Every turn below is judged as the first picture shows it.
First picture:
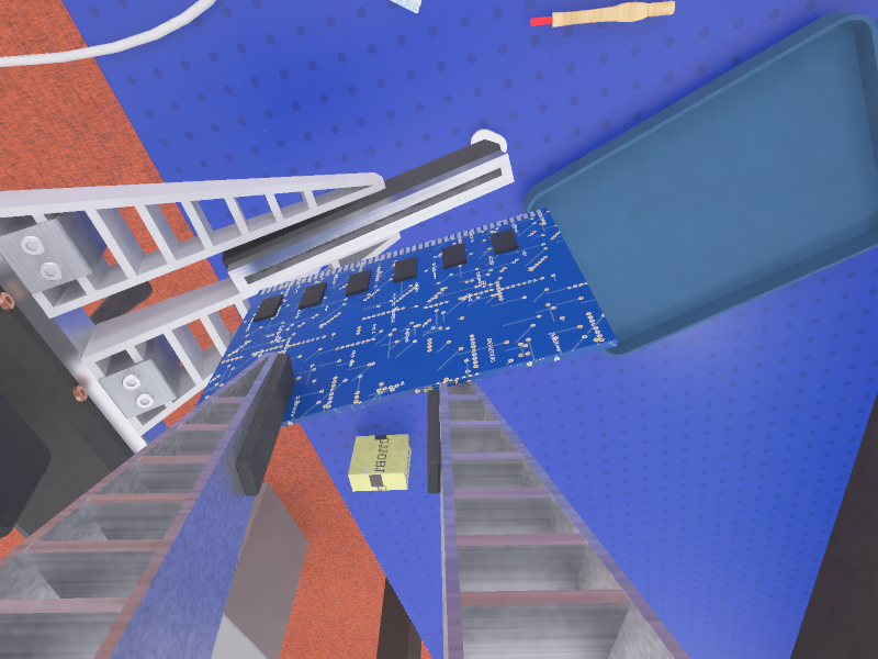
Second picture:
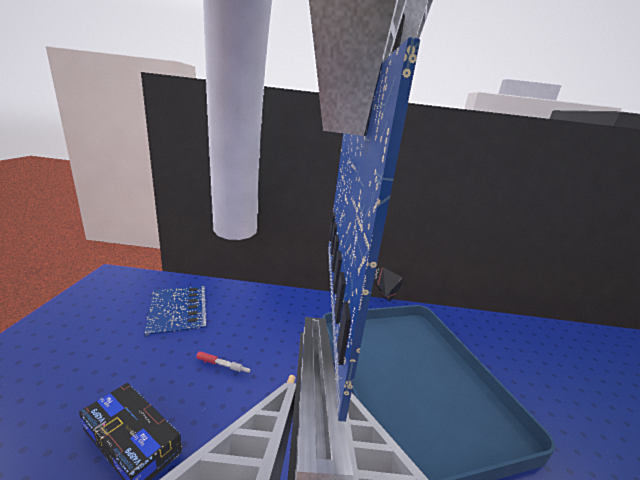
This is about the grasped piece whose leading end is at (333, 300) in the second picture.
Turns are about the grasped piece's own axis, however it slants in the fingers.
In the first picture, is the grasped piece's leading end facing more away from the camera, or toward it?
away
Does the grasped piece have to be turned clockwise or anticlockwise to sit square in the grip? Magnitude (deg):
clockwise, 17°
